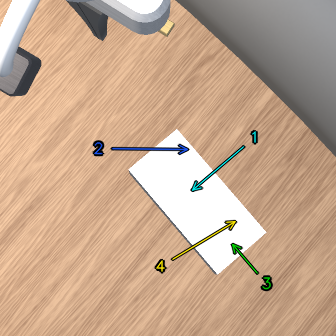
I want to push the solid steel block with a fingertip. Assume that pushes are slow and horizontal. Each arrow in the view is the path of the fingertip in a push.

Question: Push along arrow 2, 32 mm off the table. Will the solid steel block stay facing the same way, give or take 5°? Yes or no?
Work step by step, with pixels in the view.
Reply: The push goes from [112, 148] to [187, 149].
In the view, it goes mostly right.
The center of mass is at [196, 202].
The push's line passes above the center of mass.
Pushing right, above the center of mass, turns it clockwise.
Answer: No
